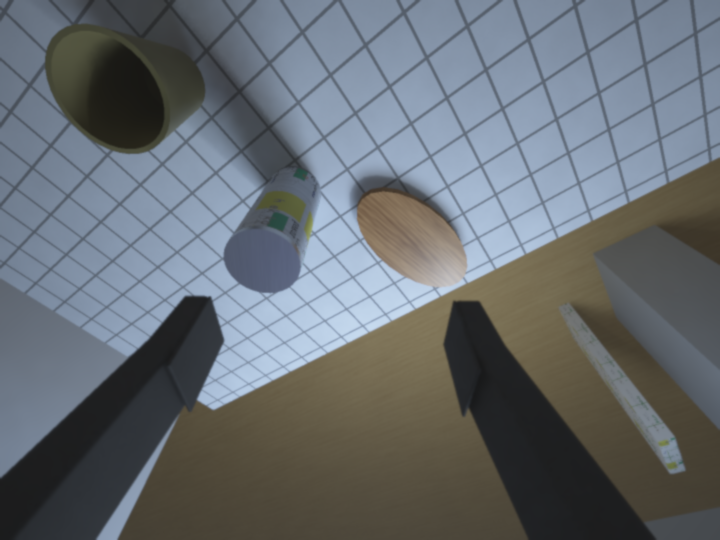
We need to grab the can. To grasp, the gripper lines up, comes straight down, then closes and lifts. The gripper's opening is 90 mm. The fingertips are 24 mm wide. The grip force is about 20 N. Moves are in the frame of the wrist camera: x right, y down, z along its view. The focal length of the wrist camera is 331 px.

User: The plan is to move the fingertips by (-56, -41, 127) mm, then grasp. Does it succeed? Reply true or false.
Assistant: true

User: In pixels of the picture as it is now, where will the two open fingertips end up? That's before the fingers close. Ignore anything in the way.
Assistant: (215, 242) and (331, 244)
